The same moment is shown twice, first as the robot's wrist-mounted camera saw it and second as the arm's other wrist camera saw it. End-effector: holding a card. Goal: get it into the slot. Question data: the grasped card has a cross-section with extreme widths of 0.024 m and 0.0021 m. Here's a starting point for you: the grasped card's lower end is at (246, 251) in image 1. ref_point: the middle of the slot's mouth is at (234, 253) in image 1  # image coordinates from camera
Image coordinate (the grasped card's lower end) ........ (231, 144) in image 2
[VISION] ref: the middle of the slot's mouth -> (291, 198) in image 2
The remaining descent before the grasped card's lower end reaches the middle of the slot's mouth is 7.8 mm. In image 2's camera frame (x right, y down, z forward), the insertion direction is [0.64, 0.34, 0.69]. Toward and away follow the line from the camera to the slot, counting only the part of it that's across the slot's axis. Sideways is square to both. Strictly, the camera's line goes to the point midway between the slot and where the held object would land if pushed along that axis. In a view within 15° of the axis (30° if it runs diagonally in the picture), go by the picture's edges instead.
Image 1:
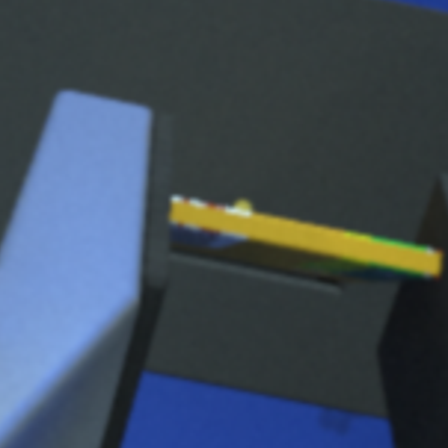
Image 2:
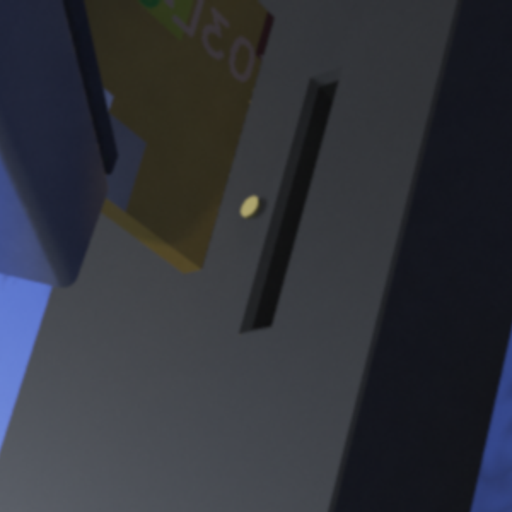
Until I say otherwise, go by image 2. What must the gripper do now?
It's lined up and straight, so guide it straight in.
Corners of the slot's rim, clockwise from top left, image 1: (130, 220), (342, 263), (339, 286), (125, 243)
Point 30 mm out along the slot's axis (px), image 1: (280, 241)
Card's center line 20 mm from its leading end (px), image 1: (278, 242)
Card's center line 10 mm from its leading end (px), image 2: (145, 69)
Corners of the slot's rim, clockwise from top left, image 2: (314, 81), (335, 74), (267, 322), (246, 326)
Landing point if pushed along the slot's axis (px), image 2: (291, 196)
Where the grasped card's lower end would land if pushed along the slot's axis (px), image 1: (236, 253)
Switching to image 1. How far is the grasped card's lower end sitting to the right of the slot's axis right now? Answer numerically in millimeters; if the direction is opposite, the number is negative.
+0.2
